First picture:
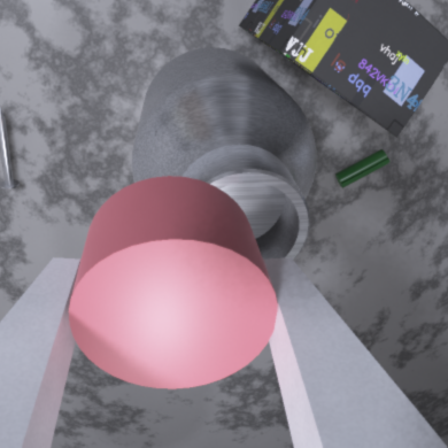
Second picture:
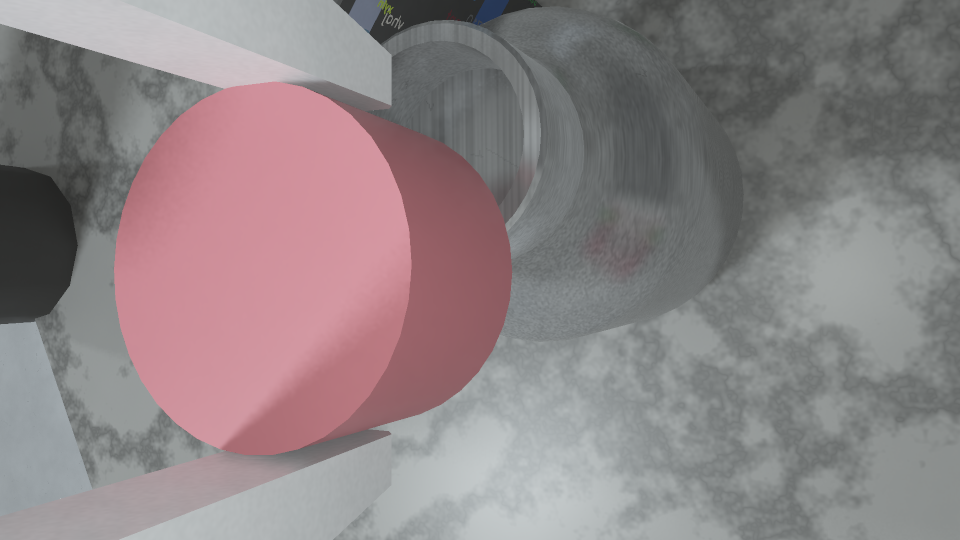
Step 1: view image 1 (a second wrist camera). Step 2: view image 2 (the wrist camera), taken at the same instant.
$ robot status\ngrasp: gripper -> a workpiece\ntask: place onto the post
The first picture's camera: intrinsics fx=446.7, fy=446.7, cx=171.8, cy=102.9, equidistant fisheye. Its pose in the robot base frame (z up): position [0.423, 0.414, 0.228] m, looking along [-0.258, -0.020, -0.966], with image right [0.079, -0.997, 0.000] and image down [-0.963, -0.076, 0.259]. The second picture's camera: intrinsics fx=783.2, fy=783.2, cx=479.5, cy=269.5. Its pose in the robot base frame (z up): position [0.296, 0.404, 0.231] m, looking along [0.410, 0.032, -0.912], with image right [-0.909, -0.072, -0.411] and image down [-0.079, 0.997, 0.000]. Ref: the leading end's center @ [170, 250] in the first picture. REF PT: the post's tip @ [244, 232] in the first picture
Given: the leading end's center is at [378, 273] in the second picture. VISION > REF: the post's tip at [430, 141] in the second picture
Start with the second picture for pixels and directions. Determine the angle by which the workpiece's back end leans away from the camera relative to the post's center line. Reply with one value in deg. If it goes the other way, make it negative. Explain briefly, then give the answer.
If it were straight, the workpiece would be seen about 32° from end-on
It's seen about 32° from end-on
Its back end leans 32 - 32 = 0°
=> 0

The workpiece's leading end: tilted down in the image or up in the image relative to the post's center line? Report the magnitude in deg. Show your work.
Leading end at [378, 273]
20 mm back along its center line: [294, 269]
If it were straight, that would be at [294, 274]
The difference has a component of 4.6 px up in the image
At about 7.9 px/mm, that's 4.6 / 7.9 = 0.6 mm
Its back end leans asin(0.6 / 20) = 2° that way, so its leading end points down in the image
=> Down, 2 degrees
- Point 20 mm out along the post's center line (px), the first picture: [255, 273]
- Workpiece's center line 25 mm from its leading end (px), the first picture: [173, 314]
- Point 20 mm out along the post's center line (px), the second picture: [362, 120]
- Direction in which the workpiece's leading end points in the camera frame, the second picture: [0.41, 0.03, 0.91]
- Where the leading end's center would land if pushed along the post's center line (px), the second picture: [417, 273]
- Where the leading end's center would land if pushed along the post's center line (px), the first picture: [170, 226]

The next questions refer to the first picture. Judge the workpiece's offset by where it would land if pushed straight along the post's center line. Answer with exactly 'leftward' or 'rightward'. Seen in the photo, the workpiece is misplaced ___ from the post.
leftward

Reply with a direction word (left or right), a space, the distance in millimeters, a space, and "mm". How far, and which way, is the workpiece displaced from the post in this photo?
left 20.8 mm
